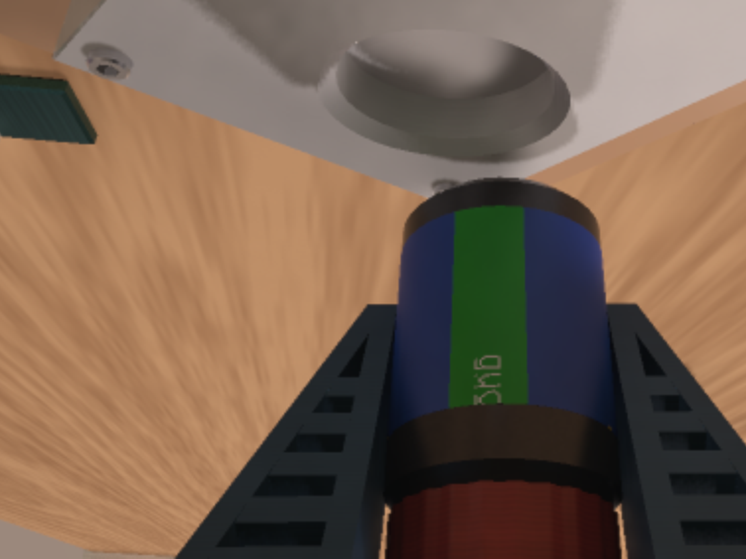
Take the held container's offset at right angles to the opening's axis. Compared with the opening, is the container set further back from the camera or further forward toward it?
Further back

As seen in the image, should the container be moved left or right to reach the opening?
Left

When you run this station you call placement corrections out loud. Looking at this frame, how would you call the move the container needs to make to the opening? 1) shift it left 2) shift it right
1

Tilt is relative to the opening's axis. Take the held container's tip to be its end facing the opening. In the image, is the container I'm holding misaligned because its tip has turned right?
No

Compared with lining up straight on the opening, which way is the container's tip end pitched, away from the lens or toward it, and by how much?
Away from the lens, 10°

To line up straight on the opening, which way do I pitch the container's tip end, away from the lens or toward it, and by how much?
Toward the lens, 10°
